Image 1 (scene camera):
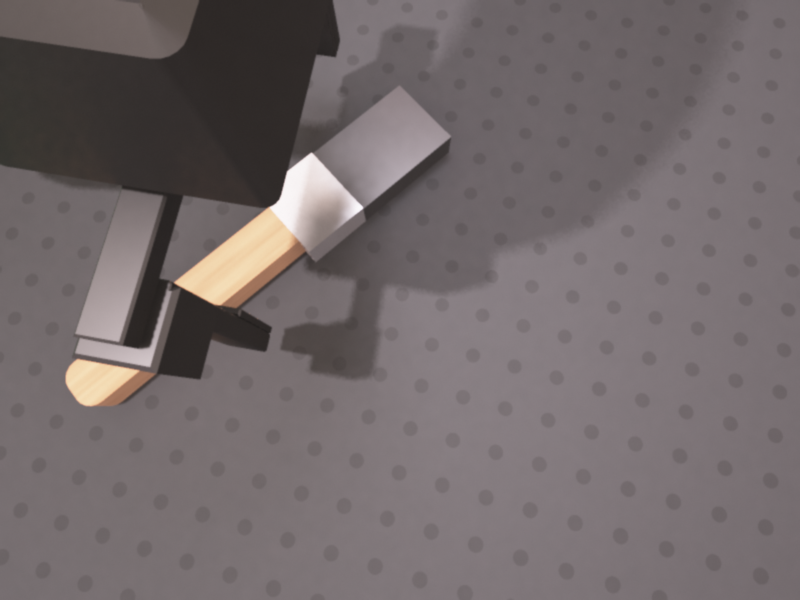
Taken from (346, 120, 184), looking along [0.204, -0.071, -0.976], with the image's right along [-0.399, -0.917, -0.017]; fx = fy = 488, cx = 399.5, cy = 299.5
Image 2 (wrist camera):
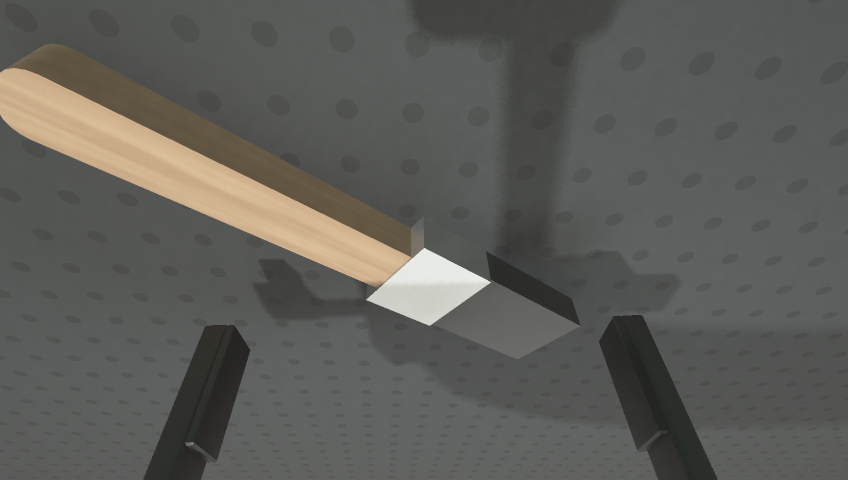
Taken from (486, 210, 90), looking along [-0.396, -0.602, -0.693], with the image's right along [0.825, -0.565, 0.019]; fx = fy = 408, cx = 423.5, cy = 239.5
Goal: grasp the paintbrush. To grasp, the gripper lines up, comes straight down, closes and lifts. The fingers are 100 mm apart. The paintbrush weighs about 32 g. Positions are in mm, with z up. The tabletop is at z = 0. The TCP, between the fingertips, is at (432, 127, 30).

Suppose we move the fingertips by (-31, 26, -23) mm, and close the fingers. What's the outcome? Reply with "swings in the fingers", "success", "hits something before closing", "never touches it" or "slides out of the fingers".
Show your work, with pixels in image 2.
Open fingertips: (127, 266) and (453, 258)
Their height above the table: 7 mm
Way in: a finger hits the paintbrush at (456, 262).
Answer: hits something before closing

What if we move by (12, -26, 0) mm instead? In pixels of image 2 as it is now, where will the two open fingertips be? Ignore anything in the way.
(342, 360) and (671, 352)

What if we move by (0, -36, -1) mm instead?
(335, 380) and (636, 373)

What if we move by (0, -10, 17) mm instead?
(257, 410) and (637, 400)

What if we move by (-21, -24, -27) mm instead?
(281, 317) and (544, 311)

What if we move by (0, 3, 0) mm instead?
(233, 331) and (601, 323)

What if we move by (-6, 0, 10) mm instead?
(216, 379) and (594, 370)
